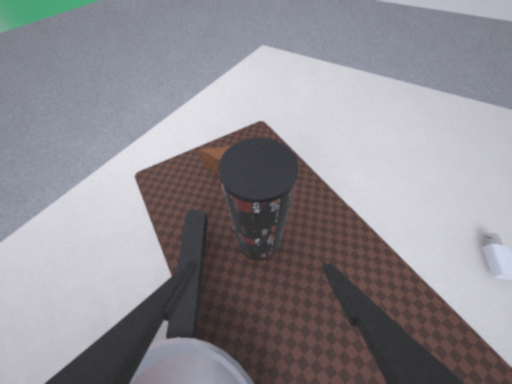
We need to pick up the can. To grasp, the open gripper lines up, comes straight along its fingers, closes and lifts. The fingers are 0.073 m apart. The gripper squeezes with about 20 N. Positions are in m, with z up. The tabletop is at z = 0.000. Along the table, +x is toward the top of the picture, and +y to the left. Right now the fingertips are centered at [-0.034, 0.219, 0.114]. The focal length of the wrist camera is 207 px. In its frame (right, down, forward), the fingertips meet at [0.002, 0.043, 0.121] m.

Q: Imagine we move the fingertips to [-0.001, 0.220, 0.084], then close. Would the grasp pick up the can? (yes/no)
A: no

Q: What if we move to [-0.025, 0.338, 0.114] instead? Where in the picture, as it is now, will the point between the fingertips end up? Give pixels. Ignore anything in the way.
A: [68, 250]

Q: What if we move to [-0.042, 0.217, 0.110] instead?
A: [264, 281]
